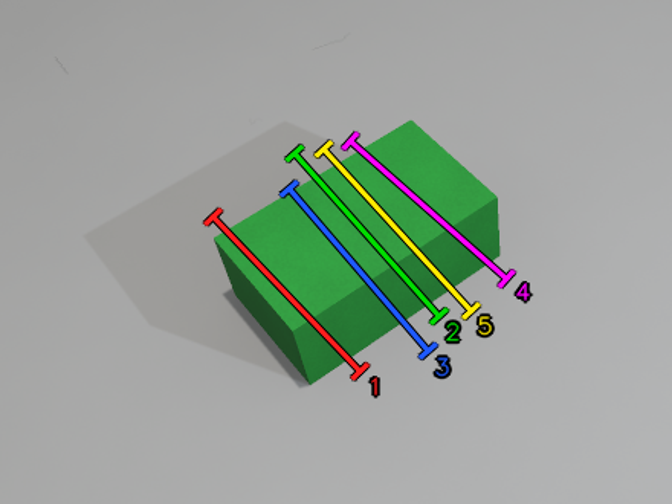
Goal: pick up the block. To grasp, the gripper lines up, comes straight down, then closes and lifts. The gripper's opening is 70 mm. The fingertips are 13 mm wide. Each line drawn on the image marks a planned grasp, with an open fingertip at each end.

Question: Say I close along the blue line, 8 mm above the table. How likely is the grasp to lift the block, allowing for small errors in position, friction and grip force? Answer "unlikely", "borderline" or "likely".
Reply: likely
